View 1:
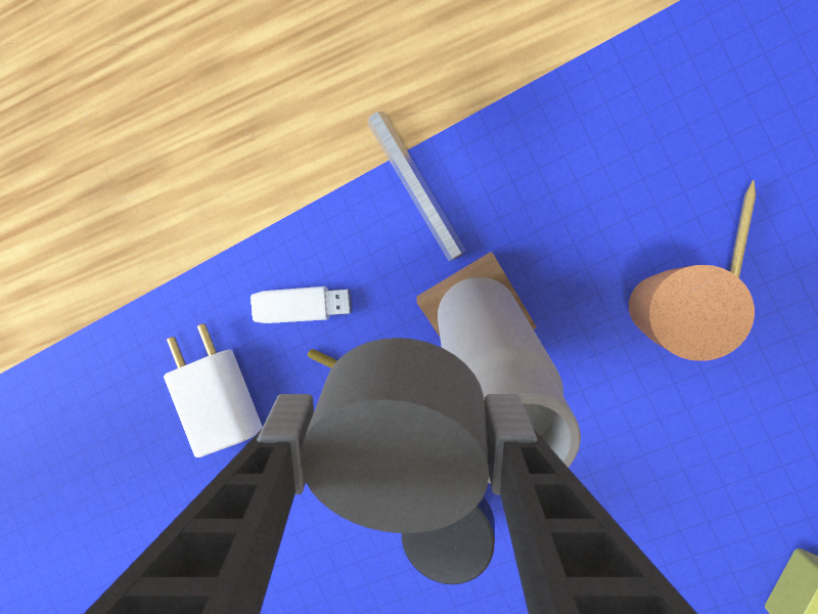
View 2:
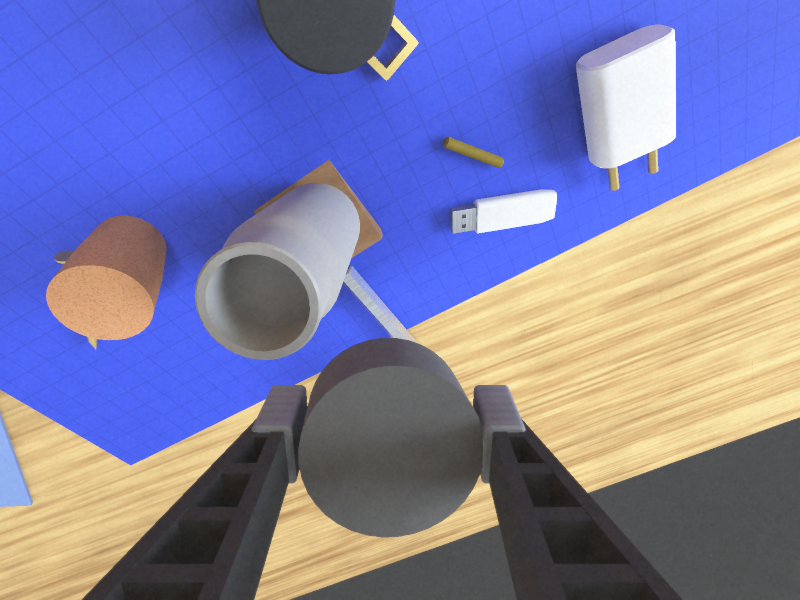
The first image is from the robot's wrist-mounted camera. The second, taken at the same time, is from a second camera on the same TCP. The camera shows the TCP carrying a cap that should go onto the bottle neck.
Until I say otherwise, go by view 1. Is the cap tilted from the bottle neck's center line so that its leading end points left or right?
Right
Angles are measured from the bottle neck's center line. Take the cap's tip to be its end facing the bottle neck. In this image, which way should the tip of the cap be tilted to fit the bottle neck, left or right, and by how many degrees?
Left, 7 degrees
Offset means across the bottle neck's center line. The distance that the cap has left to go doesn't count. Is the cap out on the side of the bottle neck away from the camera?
No
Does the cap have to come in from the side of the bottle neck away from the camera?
No
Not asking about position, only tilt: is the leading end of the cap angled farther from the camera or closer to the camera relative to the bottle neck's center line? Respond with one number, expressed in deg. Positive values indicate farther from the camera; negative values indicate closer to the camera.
-8
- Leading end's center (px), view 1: (403, 403)
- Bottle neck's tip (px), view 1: (522, 444)
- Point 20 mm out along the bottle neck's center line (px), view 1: (541, 496)
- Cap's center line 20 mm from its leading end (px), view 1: (393, 471)
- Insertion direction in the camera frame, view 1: [0.00, -0.35, 0.93]
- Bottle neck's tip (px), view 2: (257, 304)
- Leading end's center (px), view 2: (386, 412)
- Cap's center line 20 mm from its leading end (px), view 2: (392, 453)
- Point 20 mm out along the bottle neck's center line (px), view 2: (232, 338)
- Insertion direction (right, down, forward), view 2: [0.00, -0.35, 0.93]
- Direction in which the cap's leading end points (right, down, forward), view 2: [-0.09, -0.20, 0.98]
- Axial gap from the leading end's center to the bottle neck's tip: 15 mm
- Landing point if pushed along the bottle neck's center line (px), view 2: (388, 381)
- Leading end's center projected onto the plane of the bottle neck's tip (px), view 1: (403, 373)
